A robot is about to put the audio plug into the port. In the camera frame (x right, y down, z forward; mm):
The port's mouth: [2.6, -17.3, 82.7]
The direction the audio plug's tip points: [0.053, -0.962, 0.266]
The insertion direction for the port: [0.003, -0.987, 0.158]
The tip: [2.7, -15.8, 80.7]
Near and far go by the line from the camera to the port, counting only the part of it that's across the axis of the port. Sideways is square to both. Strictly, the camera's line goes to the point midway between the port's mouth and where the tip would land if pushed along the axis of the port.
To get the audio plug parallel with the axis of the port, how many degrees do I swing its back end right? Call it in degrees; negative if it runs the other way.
2.7

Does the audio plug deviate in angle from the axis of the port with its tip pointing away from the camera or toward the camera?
Away

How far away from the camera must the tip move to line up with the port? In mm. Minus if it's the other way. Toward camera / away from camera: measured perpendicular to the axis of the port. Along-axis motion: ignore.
1.7
